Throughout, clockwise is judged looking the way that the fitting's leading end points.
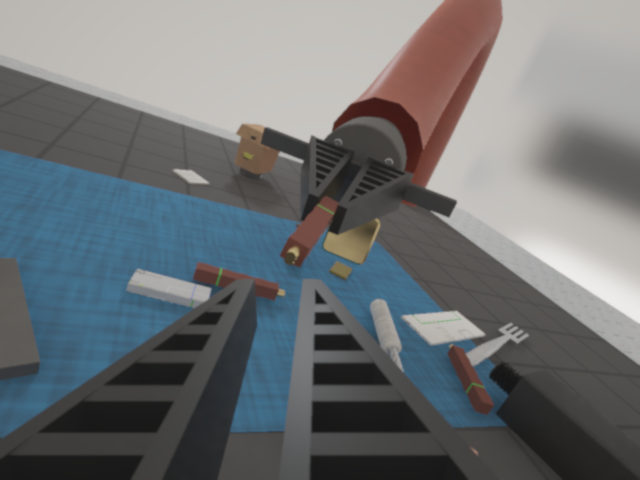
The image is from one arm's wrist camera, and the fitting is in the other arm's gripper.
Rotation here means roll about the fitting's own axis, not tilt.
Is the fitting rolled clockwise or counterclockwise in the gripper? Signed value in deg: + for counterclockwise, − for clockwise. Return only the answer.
8
